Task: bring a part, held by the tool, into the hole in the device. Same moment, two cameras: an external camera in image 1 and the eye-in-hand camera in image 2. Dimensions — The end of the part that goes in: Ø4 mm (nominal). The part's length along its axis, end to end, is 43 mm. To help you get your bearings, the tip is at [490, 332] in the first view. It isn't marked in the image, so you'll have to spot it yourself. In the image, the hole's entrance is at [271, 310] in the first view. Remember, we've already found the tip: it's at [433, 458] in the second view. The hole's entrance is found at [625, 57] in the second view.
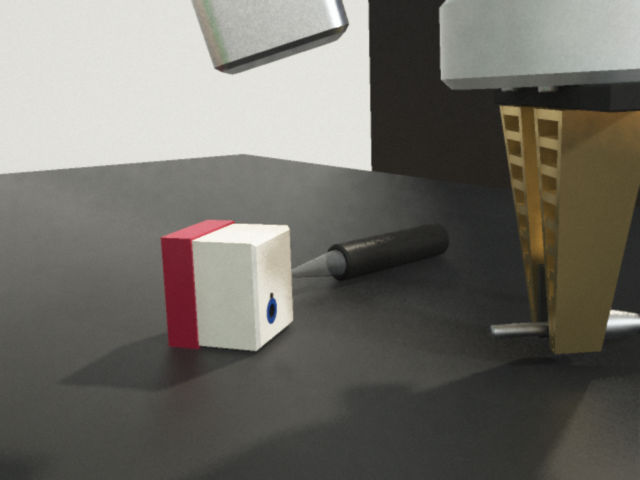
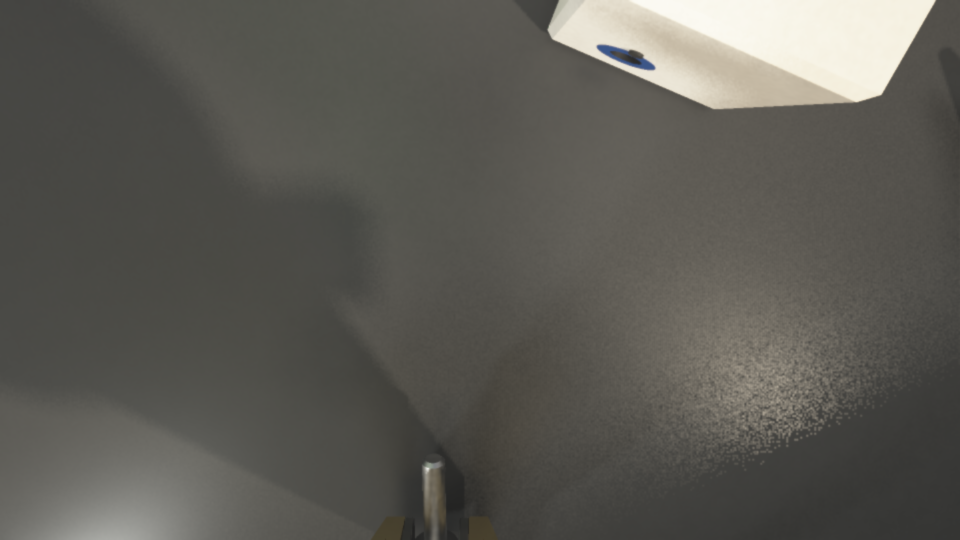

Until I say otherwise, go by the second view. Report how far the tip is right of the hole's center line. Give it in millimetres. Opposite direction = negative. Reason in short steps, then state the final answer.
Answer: Tip at [433, 458], hole at [625, 57]
Gap along the axis ≈ 69.8 mm
Pushed straight in, it lands at [608, 51]
Its miss has a component of 18.6 px left
Scale that way ≈ 7.34 px/mm
Offset = 18.6 / 7.34 = 2.5 mm
So: -2.5

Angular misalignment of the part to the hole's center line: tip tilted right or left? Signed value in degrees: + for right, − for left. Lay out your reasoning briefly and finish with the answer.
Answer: Tip at [433, 458]
10 mm back along its center line: [434, 507]
If it were straight, that would be at [413, 503]
The difference has a component of 20.7 px right
At about 5.68 px/mm, that's 20.7 / 5.68 = 3.6 mm
Its tail end leans asin(3.6 / 10) = 21° that way, so its tip points left
So: -21
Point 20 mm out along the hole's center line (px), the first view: [330, 315]
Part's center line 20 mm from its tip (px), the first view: [559, 327]
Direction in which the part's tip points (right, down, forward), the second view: [0.00, -0.97, -0.25]
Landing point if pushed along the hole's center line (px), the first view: [268, 315]
